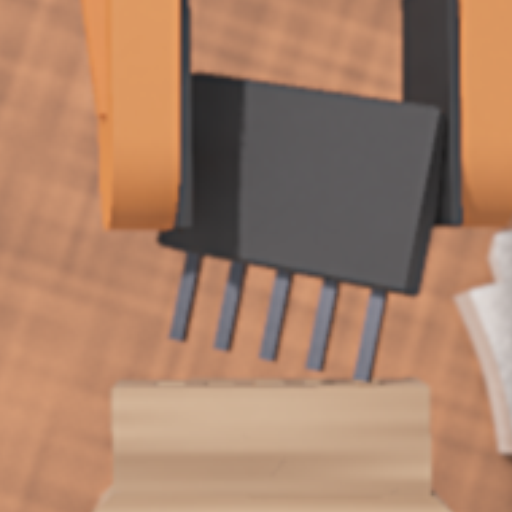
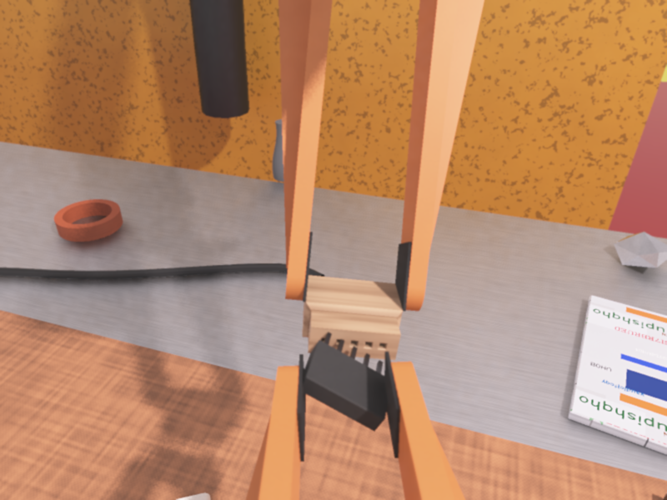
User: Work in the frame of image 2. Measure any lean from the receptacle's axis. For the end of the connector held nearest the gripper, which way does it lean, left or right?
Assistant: left
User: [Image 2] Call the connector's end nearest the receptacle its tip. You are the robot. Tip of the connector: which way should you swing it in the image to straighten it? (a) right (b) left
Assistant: b
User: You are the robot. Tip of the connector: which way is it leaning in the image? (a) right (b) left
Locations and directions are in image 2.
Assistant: a
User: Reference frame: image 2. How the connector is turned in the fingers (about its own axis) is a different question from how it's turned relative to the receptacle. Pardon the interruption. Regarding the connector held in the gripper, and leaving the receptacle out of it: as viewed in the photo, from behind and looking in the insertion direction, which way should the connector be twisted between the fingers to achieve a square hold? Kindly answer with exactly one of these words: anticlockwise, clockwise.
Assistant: anticlockwise
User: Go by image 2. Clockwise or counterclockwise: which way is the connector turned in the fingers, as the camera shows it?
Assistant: clockwise
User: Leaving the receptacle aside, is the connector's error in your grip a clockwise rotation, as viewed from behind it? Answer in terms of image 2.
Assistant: Yes
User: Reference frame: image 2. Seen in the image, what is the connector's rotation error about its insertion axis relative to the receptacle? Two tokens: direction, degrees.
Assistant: clockwise 21
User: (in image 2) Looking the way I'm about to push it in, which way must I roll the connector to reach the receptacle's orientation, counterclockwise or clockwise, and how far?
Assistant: Counterclockwise, 21°.
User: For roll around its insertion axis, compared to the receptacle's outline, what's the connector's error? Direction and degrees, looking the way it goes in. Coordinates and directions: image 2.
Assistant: Clockwise 21°
